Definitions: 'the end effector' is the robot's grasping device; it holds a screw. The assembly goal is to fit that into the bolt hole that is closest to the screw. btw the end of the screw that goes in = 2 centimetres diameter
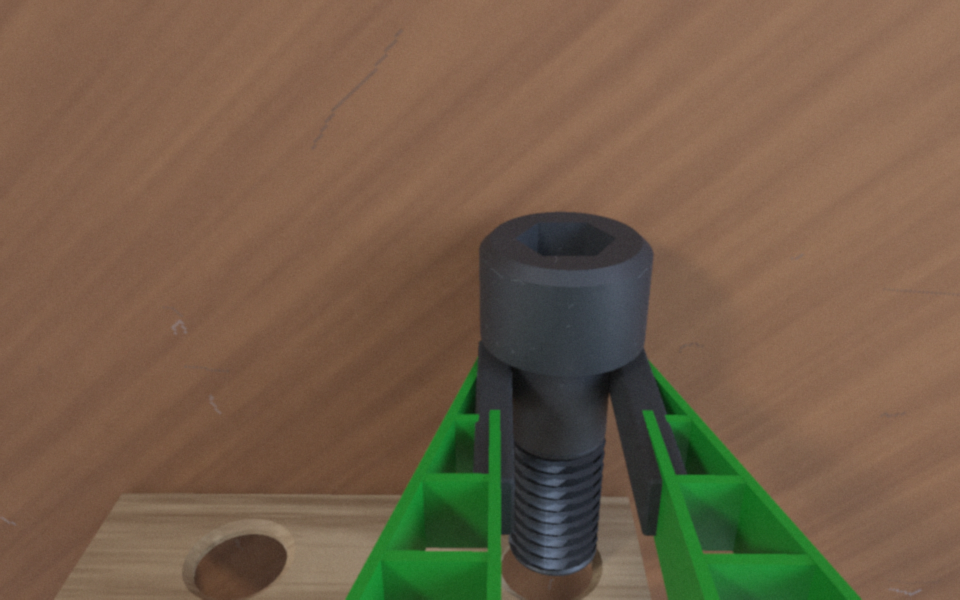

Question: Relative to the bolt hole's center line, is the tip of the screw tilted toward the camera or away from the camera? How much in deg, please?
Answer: 0°

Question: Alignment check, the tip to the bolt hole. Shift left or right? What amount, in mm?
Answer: Left, 1.1 mm

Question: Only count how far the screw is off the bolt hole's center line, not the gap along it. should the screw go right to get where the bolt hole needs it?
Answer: no
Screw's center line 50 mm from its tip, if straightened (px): [560, 349]
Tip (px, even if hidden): [552, 543]
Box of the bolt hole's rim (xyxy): [500, 527, 593, 598]
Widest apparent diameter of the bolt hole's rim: 93 px
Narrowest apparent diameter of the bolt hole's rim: 71 px
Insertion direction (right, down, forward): [0.01, 0.89, 0.45]
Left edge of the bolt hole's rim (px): [500, 557]
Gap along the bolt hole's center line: 3.5 mm
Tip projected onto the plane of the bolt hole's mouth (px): [552, 555]
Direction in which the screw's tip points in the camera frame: [0.01, 0.89, 0.45]
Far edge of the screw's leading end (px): [553, 514]

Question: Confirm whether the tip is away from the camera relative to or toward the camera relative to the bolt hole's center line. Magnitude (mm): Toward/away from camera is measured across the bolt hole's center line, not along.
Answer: Away, 1.8 mm

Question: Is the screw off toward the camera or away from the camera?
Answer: away from the camera
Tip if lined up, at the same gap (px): [547, 549]
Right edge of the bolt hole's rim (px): [593, 565]
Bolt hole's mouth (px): [546, 561]
